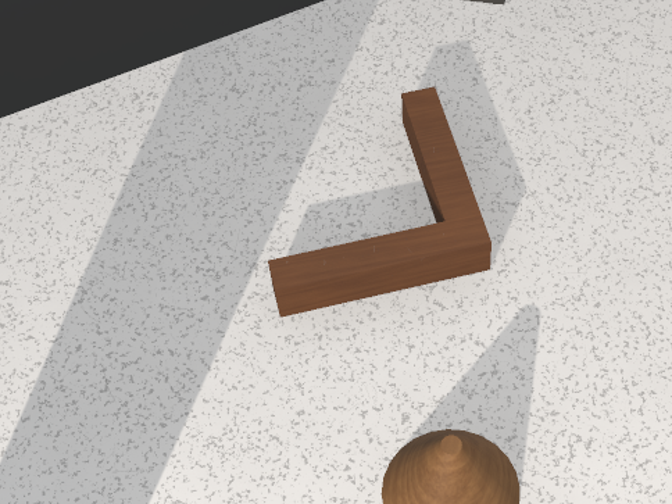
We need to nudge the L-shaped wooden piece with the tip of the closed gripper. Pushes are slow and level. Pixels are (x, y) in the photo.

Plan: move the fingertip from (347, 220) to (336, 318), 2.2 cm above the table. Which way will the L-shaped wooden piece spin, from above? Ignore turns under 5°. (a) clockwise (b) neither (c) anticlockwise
c
